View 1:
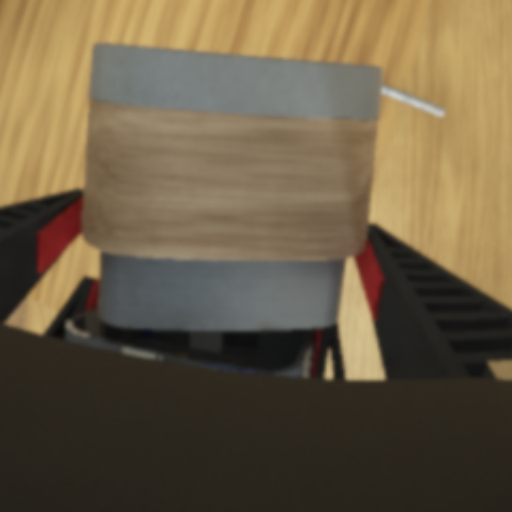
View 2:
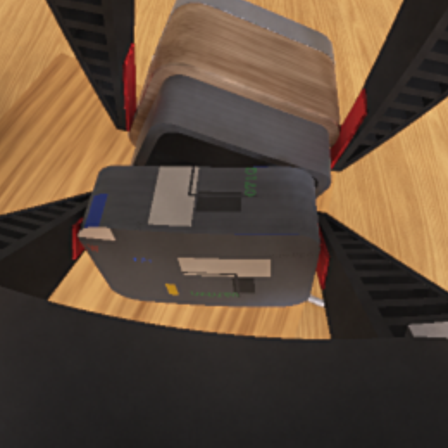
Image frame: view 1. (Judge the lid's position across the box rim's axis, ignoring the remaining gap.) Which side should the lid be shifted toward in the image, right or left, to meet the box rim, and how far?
Right, 3.1 mm

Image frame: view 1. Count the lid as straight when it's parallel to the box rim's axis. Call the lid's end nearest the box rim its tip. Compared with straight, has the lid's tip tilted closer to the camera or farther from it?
Farther from the camera.
